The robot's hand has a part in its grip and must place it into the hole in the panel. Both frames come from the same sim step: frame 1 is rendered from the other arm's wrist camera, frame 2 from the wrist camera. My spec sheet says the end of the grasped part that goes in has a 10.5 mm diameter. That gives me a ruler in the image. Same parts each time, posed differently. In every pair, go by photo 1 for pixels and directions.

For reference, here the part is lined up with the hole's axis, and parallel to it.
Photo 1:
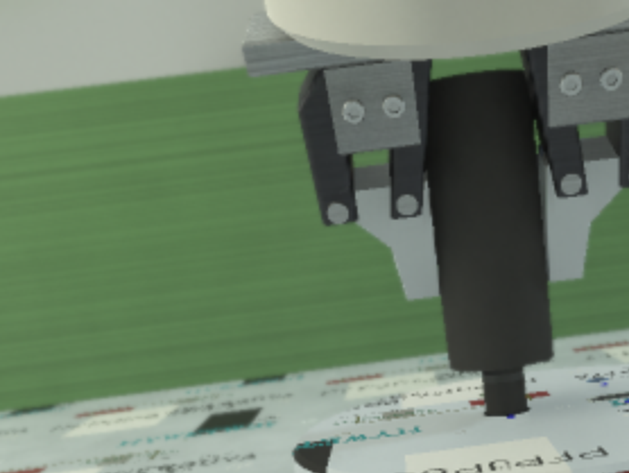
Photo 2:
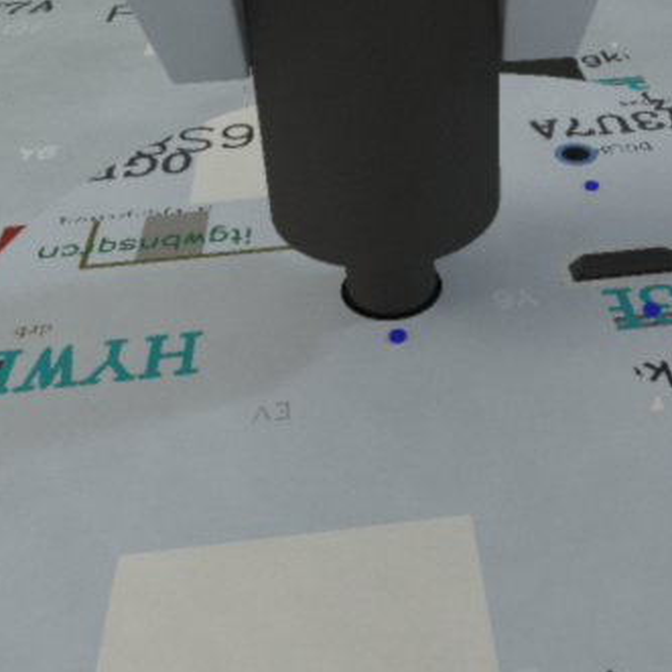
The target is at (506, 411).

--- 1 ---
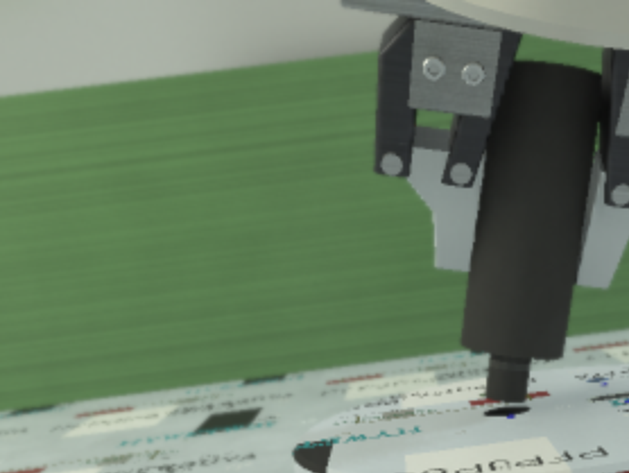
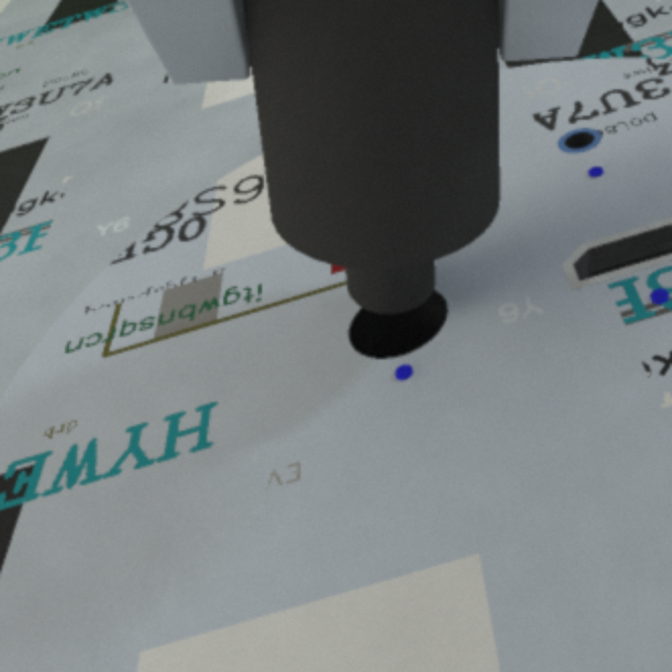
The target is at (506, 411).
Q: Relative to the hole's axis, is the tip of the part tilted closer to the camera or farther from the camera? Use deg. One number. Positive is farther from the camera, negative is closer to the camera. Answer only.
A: -1
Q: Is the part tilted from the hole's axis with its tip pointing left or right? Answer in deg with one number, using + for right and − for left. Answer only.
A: -14
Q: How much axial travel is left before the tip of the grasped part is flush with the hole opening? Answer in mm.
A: 2.4 mm

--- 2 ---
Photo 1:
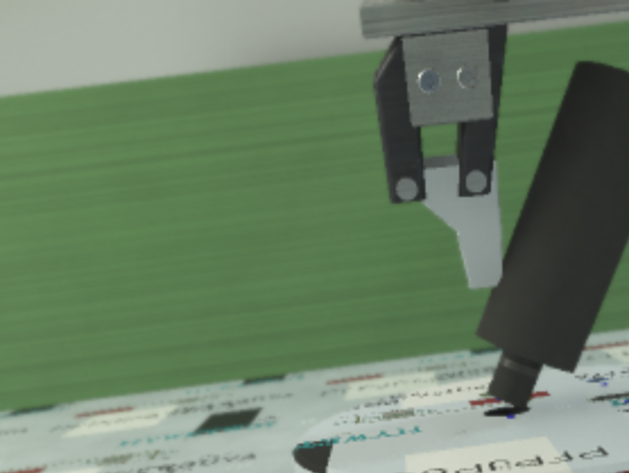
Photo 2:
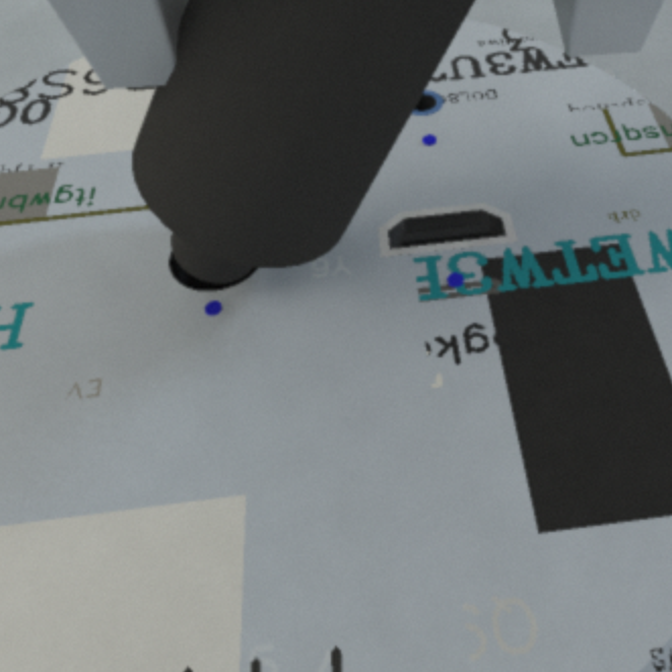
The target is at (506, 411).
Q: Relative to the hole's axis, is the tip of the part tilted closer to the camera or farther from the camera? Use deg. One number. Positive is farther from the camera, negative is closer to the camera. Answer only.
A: -2
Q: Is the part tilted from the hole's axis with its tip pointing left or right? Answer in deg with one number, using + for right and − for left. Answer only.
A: -27
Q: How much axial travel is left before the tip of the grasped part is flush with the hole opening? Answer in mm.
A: 3.2 mm

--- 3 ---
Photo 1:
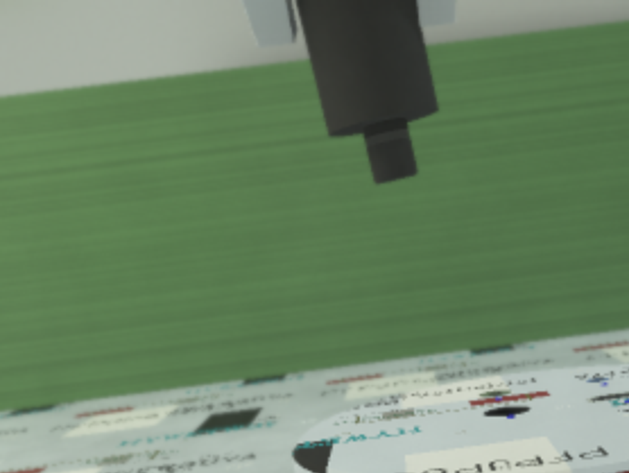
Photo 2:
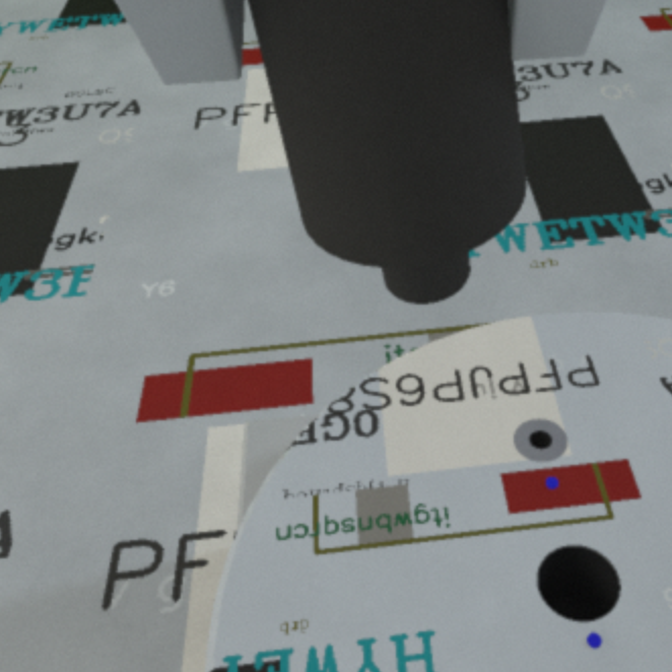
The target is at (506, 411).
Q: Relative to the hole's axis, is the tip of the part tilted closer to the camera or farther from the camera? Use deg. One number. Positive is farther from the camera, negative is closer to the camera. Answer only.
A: 0
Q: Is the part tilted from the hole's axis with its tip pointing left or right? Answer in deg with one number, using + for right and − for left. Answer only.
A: 6
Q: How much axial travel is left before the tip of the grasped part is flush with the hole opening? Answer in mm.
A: 56.7 mm
